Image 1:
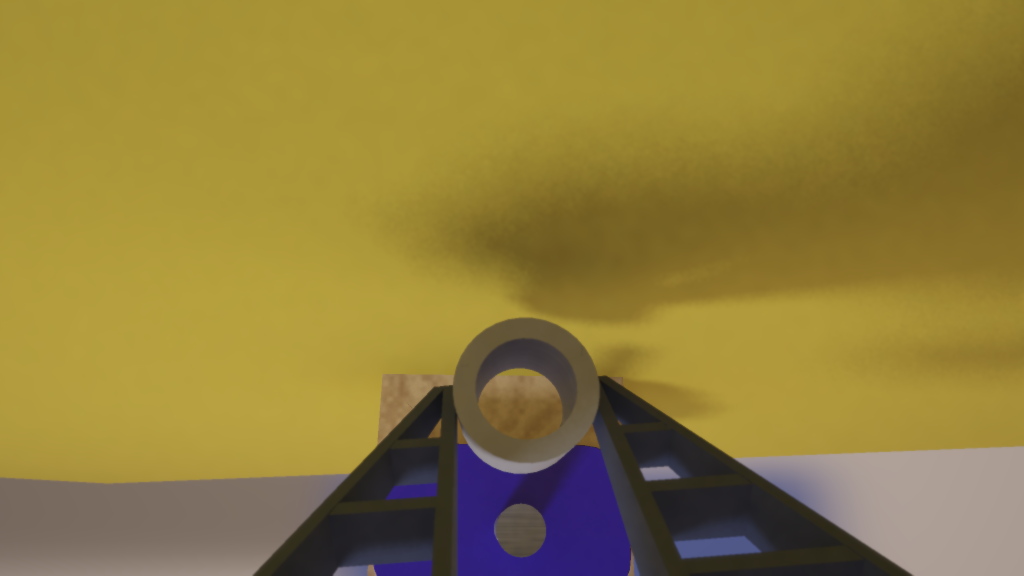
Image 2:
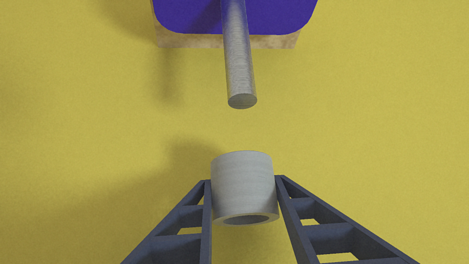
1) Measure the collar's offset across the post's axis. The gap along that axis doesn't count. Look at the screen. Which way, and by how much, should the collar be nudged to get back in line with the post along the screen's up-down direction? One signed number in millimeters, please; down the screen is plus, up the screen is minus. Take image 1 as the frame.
+19 mm

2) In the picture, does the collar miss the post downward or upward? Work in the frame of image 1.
It misses upward in the picture.
